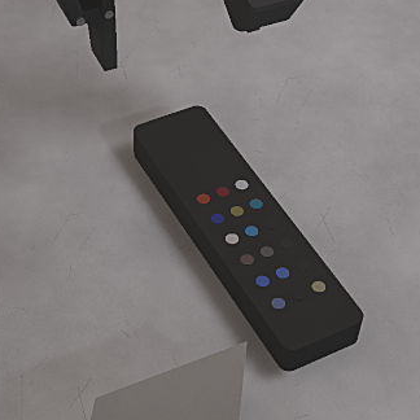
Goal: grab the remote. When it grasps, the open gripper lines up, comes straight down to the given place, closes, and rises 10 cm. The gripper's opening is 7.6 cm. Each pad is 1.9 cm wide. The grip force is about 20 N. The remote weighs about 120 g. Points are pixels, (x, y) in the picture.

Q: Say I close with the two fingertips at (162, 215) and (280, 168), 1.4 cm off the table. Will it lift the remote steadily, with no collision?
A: Yes
